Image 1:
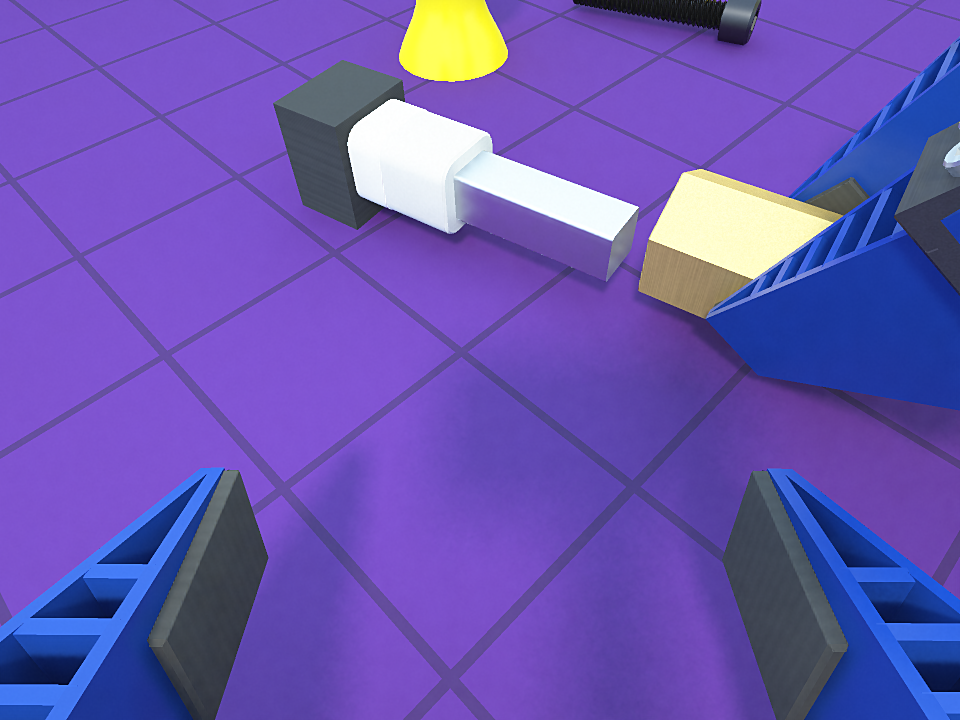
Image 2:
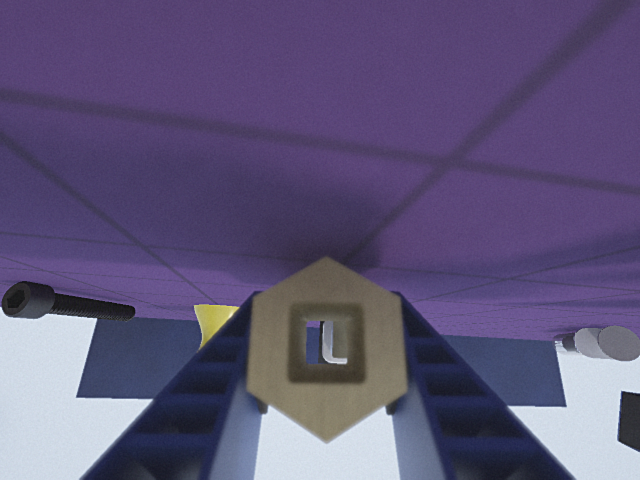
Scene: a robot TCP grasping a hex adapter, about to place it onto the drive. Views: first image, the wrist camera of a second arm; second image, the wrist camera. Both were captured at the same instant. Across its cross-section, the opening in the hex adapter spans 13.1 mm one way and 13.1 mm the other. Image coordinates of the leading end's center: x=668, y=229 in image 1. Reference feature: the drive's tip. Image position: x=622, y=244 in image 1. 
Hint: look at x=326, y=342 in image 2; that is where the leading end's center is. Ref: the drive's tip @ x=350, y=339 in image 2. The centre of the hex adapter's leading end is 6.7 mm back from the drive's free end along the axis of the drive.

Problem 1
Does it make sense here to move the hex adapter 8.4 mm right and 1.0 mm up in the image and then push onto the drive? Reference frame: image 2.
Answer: Not yet. Turn the hex adapter 2° clockwise, as seen from its tail end. Then make that move, and guide it straight on.
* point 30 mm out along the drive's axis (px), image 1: x=759, y=298
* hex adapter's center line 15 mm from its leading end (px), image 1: x=735, y=254
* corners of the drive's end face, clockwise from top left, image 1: x=640, y=205, x=630, y=250, x=605, y=283, x=613, y=238
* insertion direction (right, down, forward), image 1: [-0.83, -0.42, 0.37]
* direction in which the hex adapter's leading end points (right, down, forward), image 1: [-0.83, -0.42, 0.37]
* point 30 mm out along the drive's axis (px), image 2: x=360, y=337
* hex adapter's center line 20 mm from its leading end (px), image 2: x=326, y=342
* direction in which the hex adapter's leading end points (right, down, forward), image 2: [0.02, 0.32, 0.95]
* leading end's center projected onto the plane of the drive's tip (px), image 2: x=326, y=342
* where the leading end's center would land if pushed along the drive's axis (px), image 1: x=640, y=218
